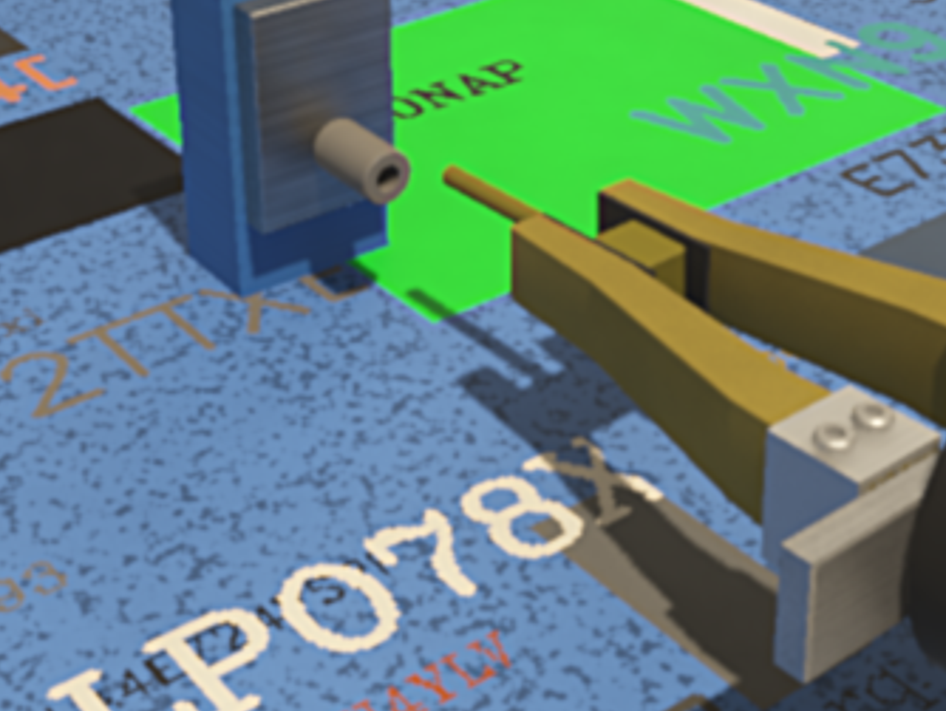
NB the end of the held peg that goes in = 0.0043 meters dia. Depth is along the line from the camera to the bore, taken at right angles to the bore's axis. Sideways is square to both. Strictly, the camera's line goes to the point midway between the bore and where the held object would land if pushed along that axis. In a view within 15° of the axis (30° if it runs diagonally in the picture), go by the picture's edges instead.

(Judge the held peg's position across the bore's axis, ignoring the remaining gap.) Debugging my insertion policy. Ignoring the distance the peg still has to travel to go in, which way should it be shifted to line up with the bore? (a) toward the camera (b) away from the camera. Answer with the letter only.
a

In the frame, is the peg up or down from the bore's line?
It's up from the line in the frame.

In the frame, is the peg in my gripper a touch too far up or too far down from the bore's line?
up

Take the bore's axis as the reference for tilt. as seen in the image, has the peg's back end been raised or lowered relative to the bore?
it's been raised.

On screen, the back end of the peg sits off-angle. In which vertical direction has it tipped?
Up
